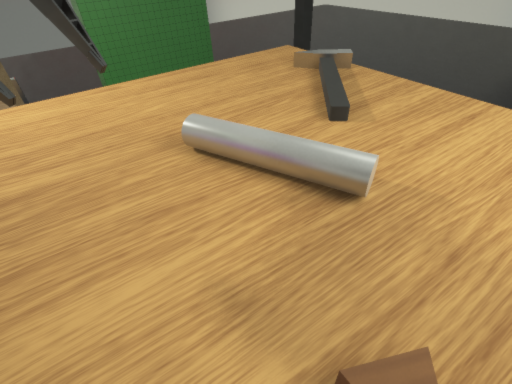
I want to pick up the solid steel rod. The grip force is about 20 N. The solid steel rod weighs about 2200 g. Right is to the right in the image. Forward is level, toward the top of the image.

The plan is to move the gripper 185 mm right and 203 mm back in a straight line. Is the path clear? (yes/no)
yes
